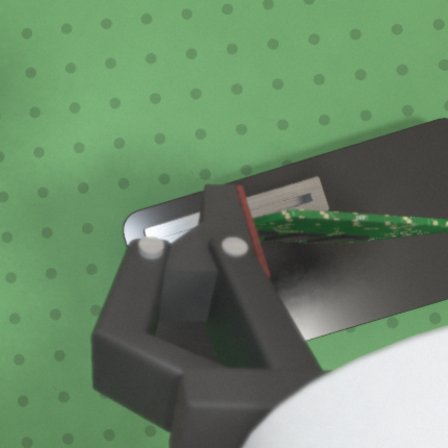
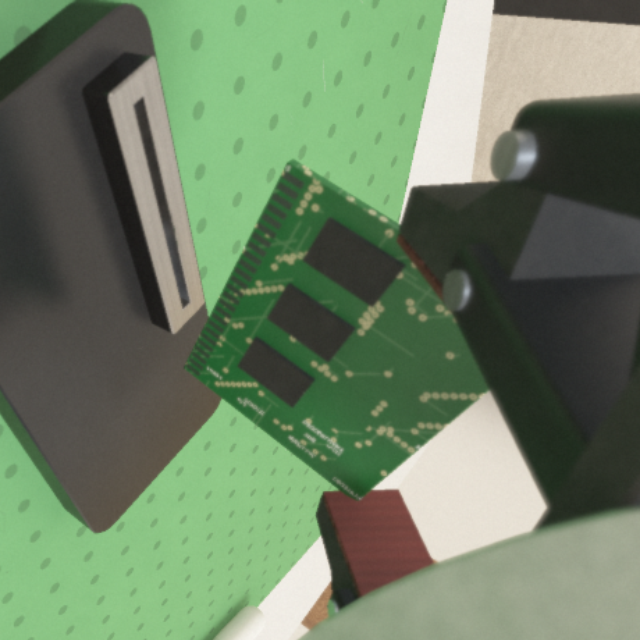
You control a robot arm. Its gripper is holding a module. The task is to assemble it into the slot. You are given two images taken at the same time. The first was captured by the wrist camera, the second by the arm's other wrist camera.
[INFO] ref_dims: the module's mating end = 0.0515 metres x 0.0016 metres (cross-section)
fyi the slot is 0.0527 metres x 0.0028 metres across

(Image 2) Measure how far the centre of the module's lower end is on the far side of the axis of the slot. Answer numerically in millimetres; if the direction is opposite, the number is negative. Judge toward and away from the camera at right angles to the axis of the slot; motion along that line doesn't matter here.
-3.5

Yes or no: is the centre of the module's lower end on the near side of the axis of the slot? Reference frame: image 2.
yes

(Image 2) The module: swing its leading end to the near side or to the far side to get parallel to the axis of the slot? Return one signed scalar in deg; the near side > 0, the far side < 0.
-16

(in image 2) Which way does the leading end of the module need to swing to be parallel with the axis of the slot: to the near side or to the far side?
far side

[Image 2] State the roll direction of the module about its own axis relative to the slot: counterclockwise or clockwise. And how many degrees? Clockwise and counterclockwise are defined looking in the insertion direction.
clockwise, 18 deg

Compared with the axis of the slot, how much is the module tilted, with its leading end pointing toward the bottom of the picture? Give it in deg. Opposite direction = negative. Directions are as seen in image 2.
-13

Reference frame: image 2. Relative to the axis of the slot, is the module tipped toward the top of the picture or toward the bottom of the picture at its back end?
down

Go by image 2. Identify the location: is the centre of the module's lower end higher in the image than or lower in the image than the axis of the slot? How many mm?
lower, 6.7 mm

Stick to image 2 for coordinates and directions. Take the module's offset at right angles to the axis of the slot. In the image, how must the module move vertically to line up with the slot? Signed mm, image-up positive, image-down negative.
+6.7 mm
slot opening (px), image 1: (236, 219)
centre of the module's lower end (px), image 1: (266, 239)
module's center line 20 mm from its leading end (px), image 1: (314, 231)
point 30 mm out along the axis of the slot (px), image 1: (262, 214)
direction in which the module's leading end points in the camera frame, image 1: [-0.30, 0.12, 0.95]
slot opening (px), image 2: (166, 218)
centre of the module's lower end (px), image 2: (228, 280)
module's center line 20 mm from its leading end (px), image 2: (319, 345)
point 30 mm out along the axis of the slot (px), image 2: (295, 264)
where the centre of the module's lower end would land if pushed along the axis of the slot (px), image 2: (144, 246)
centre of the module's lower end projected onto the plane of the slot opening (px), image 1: (247, 239)

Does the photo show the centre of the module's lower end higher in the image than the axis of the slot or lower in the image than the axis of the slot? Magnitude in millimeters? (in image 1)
lower, 6.7 mm

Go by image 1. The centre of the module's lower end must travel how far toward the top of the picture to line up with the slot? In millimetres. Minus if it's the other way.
6.7

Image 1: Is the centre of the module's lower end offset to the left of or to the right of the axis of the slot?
right
